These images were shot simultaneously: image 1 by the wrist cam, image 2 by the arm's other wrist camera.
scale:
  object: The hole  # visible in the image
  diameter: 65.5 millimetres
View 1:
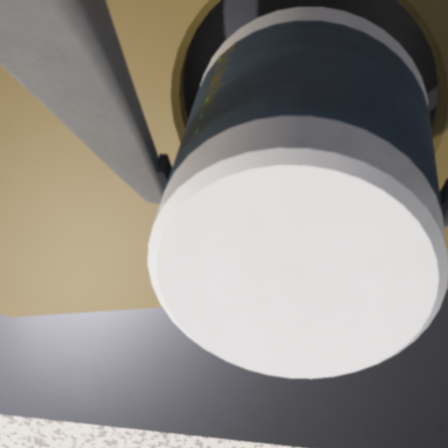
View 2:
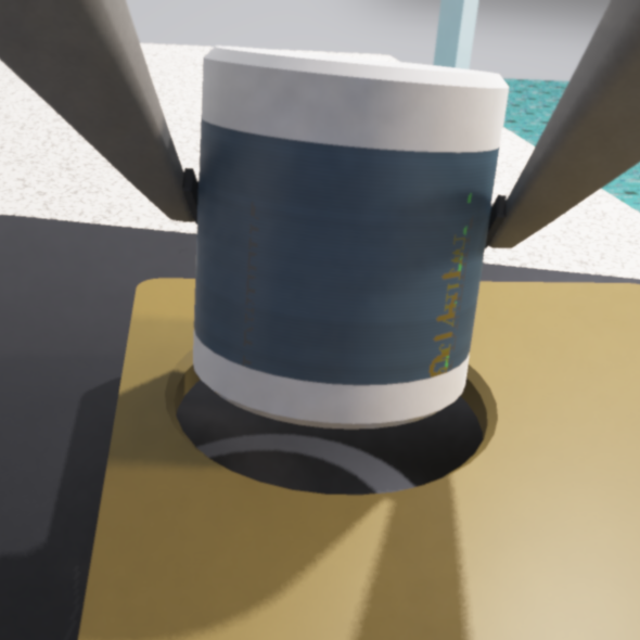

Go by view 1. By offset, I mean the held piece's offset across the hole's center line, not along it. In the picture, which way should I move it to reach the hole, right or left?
left
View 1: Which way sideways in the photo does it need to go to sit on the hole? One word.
left
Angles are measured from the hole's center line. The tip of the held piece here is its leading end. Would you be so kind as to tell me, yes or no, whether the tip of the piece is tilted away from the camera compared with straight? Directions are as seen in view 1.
No
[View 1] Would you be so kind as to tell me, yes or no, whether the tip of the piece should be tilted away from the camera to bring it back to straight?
Yes
